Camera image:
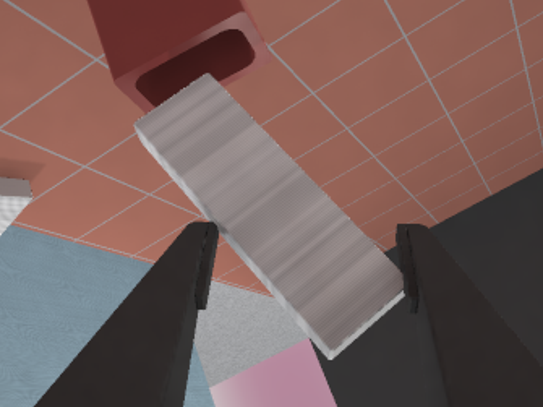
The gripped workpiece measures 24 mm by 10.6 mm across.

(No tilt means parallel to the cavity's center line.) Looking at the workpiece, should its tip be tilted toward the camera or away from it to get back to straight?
away

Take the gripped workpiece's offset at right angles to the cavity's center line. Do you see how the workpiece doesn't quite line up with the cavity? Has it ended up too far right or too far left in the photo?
It's ended up too far left.

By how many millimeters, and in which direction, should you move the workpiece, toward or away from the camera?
1.4 mm toward the camera

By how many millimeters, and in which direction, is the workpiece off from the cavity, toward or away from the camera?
1.4 mm away from the camera

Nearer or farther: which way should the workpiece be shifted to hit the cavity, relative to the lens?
Nearer

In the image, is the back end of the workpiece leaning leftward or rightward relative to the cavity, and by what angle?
Rightward, 19°

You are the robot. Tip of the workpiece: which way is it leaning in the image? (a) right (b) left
b

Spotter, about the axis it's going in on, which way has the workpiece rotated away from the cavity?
Clockwise

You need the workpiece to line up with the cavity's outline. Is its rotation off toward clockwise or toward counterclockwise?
It's off toward clockwise.

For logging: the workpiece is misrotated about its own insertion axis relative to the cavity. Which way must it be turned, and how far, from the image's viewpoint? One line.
counterclockwise 16 degrees
